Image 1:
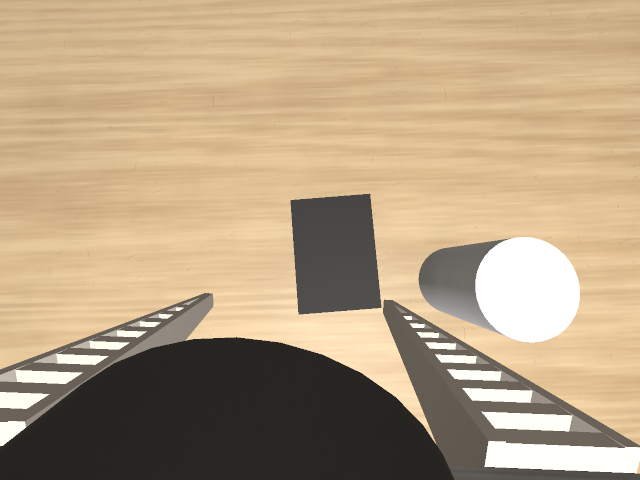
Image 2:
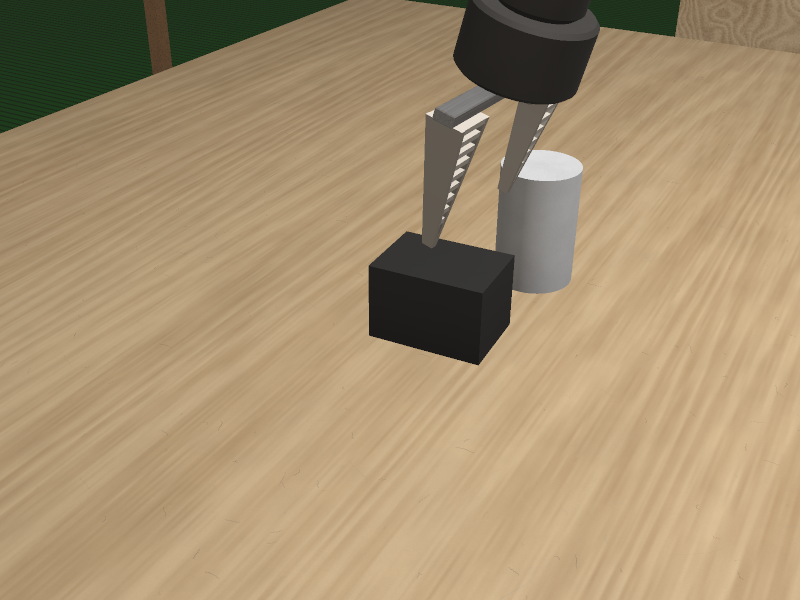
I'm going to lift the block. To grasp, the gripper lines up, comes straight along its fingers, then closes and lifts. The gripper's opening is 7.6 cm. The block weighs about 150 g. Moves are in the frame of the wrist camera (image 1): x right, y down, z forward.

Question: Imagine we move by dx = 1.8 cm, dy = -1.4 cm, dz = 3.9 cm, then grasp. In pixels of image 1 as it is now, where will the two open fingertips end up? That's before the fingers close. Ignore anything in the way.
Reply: (269, 261) and (398, 266)

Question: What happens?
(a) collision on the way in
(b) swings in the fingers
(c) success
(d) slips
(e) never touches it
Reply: e
